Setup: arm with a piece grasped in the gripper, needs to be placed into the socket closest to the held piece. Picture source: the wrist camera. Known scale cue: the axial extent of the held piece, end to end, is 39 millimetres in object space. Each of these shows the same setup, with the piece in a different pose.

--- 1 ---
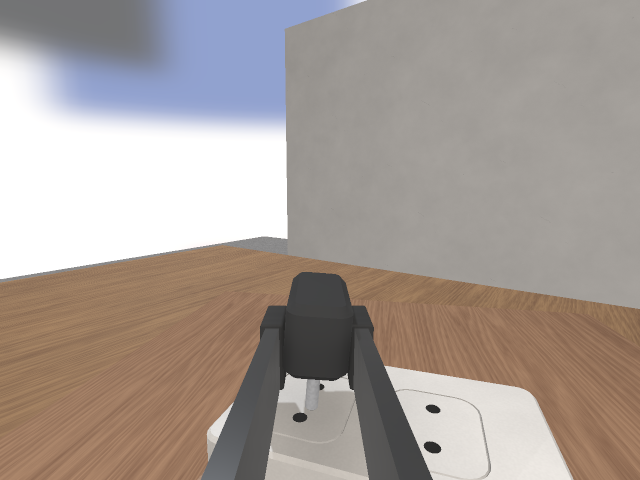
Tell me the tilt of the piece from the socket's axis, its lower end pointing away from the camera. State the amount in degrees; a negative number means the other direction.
2
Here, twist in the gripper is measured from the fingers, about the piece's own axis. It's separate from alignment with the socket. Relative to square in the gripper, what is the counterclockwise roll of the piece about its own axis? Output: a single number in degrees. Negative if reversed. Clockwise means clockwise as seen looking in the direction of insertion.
0
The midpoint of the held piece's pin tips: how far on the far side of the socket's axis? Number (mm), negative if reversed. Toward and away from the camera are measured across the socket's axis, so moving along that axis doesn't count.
2
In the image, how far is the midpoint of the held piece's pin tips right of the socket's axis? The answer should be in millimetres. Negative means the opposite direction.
1

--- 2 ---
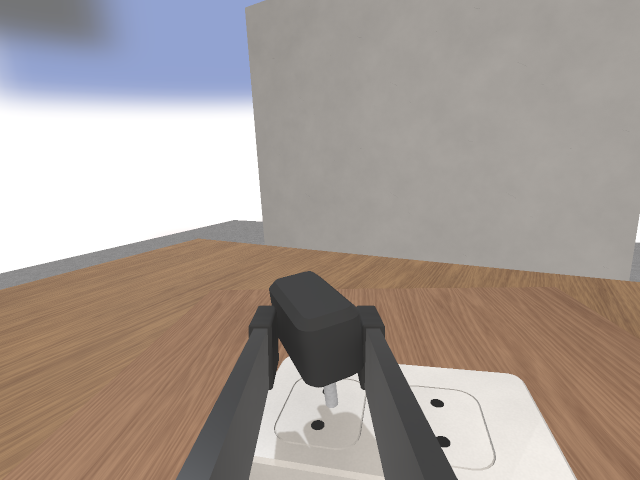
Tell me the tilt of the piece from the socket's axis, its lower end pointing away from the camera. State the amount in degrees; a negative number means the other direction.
5
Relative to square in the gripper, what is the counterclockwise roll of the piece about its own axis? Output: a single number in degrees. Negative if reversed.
22
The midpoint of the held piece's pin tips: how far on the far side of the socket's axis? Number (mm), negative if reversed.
-2
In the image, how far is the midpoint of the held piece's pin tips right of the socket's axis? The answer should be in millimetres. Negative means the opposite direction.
0

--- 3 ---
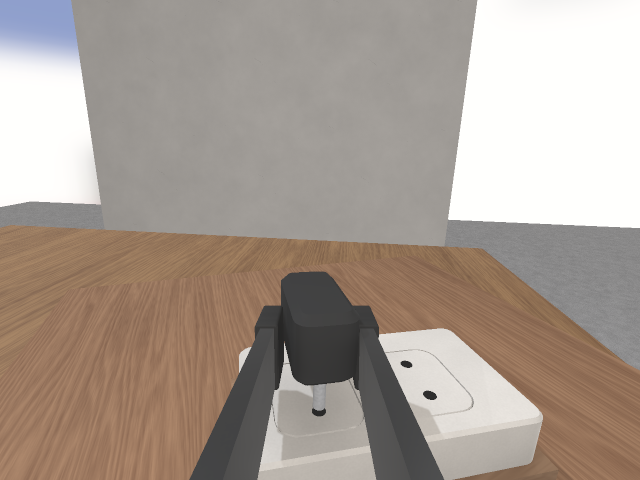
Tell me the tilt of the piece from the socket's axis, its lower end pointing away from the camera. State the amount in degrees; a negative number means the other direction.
-1
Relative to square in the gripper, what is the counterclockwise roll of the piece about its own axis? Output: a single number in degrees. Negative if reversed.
12
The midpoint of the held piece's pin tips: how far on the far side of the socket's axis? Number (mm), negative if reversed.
0
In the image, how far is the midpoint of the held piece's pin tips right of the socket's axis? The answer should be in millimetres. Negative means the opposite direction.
0

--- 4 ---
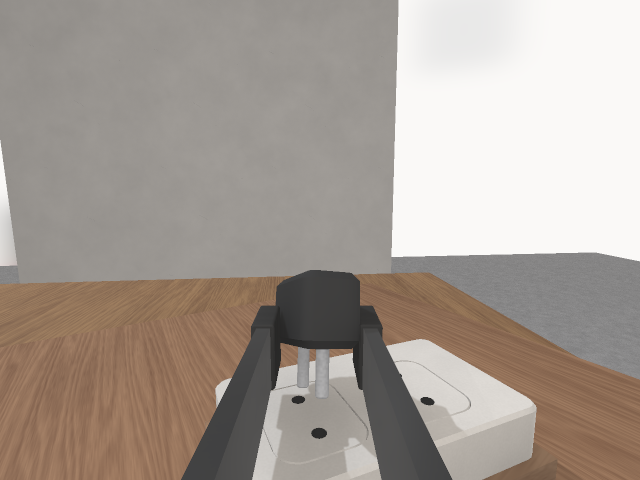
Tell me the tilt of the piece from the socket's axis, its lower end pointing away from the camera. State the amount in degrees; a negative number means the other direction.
-22
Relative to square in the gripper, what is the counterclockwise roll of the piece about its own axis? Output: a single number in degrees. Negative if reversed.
21
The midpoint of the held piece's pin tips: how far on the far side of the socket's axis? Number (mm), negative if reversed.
3
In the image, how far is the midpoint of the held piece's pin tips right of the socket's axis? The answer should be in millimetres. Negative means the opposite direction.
1

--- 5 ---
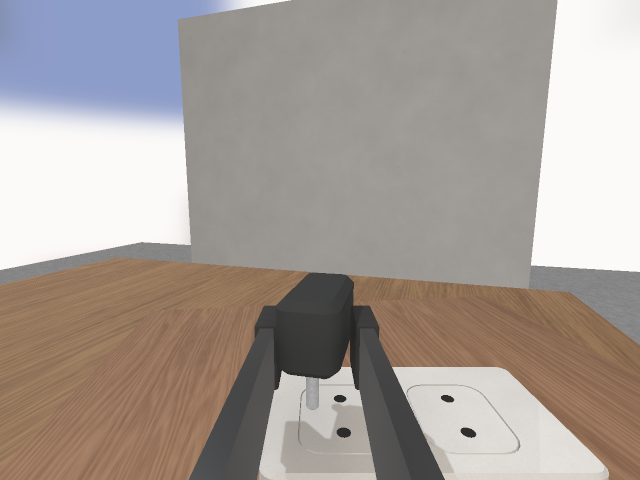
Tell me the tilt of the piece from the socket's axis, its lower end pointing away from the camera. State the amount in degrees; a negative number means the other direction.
0
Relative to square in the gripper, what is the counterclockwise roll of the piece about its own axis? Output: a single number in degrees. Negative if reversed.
-13
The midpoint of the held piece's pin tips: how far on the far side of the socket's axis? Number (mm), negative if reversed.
0
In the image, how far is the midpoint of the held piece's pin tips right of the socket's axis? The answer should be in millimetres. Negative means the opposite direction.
-8

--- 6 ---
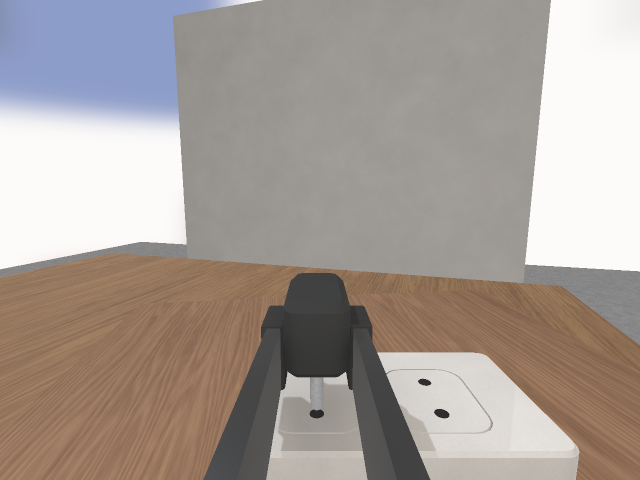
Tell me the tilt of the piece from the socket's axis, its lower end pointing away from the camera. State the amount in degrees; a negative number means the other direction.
0
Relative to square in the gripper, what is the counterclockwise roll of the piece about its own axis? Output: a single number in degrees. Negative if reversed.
0
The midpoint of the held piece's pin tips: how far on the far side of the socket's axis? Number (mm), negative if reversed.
0
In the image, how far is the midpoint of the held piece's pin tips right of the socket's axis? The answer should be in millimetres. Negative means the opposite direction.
0

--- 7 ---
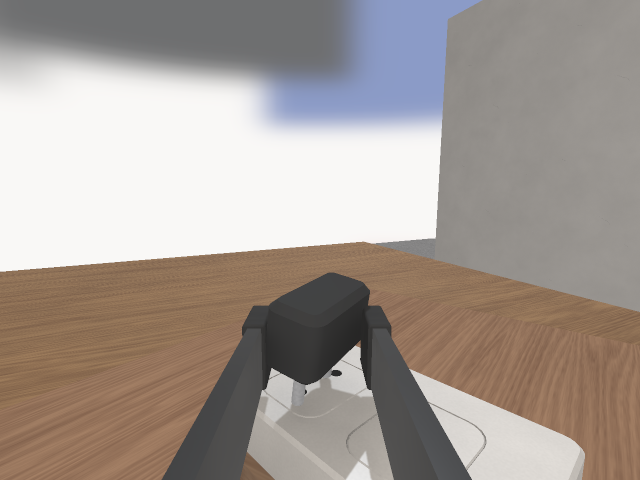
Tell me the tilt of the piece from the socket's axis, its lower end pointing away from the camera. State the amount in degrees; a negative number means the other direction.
7
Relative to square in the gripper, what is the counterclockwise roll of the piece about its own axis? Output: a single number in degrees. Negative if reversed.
-32
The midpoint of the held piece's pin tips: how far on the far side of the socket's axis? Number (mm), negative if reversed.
-6
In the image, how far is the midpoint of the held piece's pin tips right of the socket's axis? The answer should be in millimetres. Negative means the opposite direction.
-3

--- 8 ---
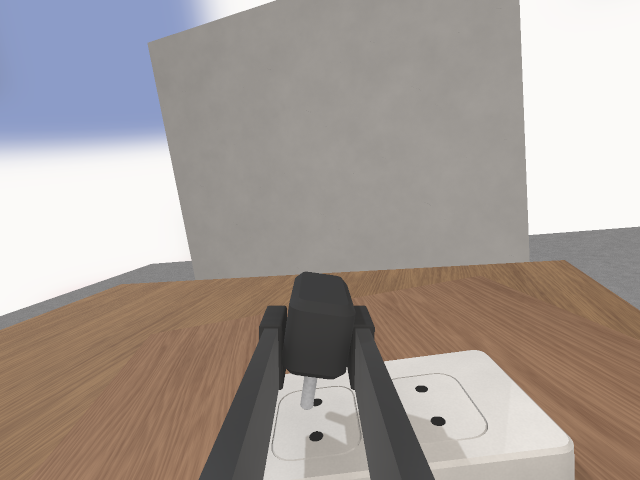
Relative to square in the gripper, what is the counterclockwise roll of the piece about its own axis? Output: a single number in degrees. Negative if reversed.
0
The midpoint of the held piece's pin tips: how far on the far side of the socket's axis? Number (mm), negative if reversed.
-1
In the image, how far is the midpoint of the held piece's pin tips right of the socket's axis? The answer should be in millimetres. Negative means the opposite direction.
-2
